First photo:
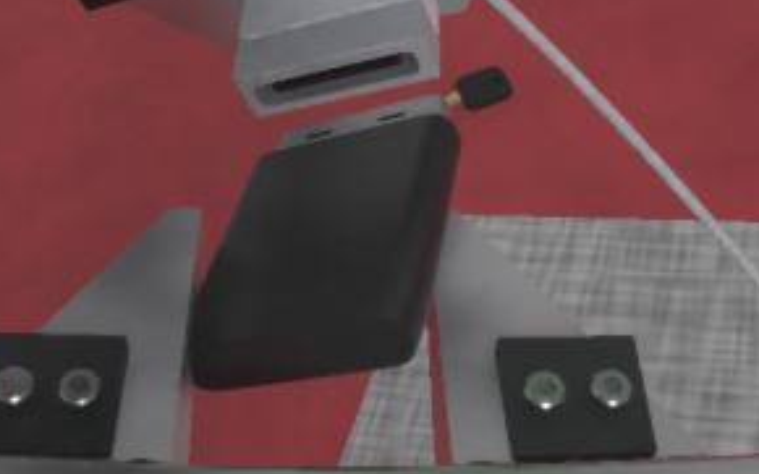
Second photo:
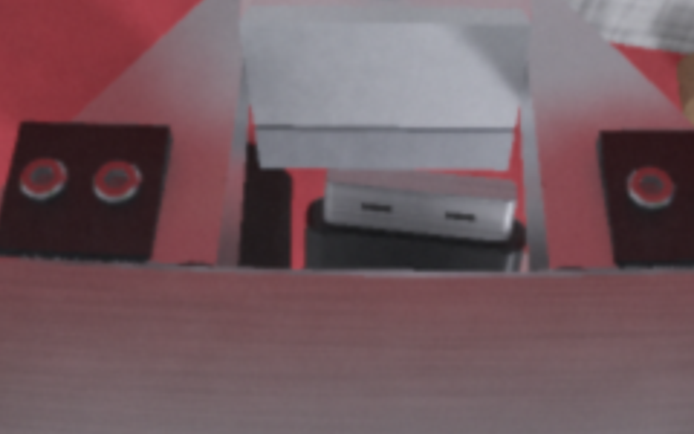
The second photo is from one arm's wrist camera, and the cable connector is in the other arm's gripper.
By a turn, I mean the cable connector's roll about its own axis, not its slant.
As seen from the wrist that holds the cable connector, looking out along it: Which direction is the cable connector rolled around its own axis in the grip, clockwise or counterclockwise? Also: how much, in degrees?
Counterclockwise, 24.9 deg
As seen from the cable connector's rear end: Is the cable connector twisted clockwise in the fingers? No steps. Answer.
No
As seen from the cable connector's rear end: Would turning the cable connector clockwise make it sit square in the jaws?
Yes
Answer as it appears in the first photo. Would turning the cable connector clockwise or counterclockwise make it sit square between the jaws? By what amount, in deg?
Clockwise, 24.9 deg
